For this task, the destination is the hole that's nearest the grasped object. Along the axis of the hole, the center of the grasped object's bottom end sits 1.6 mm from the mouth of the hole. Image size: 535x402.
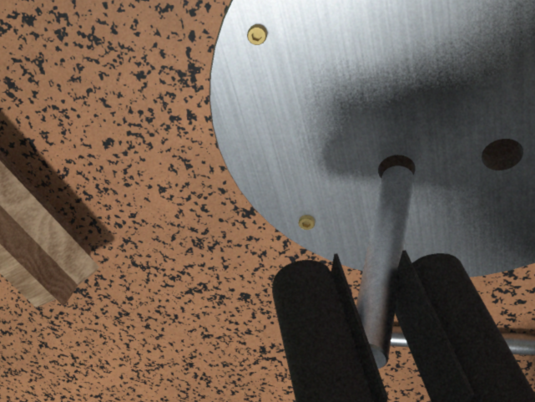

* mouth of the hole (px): (396, 169)
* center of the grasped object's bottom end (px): (397, 177)
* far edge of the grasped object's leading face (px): (398, 190)
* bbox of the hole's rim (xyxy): [378, 154, 415, 184]
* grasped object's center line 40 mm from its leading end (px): (375, 305)
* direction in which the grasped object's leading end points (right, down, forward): [0.35, -0.66, 0.67]
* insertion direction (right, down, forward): [0.25, -0.67, 0.70]
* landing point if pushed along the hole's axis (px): (397, 173)
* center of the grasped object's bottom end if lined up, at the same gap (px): (396, 173)

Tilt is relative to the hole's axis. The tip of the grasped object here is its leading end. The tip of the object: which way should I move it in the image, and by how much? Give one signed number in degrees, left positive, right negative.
5.8°

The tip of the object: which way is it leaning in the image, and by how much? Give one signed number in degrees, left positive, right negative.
-5.8°

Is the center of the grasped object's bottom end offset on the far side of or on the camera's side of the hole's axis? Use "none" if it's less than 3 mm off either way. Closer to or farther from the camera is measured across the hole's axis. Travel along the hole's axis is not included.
none

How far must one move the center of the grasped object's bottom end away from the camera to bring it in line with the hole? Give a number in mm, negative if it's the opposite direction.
-1.0
